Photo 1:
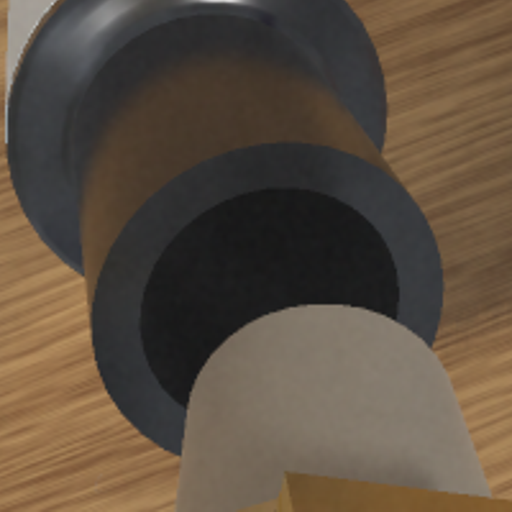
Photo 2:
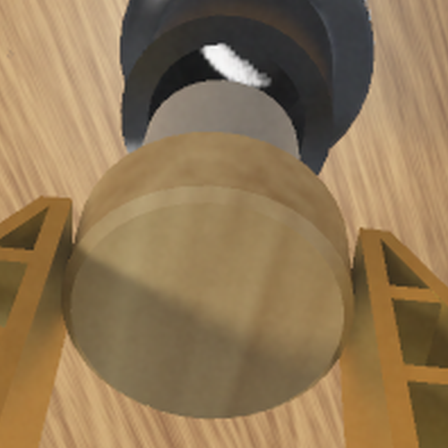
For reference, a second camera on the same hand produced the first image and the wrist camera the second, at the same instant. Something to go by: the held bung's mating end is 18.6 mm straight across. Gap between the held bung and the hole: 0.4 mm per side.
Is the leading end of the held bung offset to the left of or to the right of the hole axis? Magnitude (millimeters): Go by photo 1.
Right, 0.4 mm
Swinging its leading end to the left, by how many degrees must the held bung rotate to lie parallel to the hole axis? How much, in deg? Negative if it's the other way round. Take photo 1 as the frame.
10
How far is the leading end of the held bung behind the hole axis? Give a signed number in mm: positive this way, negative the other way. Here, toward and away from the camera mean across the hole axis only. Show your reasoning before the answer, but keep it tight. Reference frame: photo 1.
Photo 1: leading end at (322, 423), hole at (272, 310)
Photo 2: leading end at (221, 150), hole at (226, 123)
Let g be the gap along the axis, d the offset away from photo 1's camera, and s the offset to the right in photo 1
s ≈ 0.4 mm
In photo 1 it looks 7.3 mm out along the axis: 0.56 g + 0.83 d = 7.3
In photo 2 it looks 3.0 mm out along the axis: 0.31 g - 0.58 d - 0.75 s = 3.0
Solving: g = 12.0 mm, d = 0.7 mm
=> 0.7
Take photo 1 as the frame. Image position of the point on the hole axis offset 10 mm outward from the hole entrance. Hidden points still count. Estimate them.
(304, 396)
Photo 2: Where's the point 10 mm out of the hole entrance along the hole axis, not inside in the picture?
(218, 149)
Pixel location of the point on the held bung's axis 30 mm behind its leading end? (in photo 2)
(207, 317)
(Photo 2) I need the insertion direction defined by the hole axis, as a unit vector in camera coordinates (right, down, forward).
[0.06, -0.43, 0.90]
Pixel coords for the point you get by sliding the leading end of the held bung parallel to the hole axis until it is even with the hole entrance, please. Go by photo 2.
(230, 118)
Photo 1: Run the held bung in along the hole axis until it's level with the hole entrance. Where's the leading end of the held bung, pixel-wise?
(280, 317)
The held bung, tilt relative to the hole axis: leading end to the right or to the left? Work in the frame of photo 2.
Left
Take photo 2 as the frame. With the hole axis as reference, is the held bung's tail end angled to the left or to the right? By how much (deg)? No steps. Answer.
Right, 6°
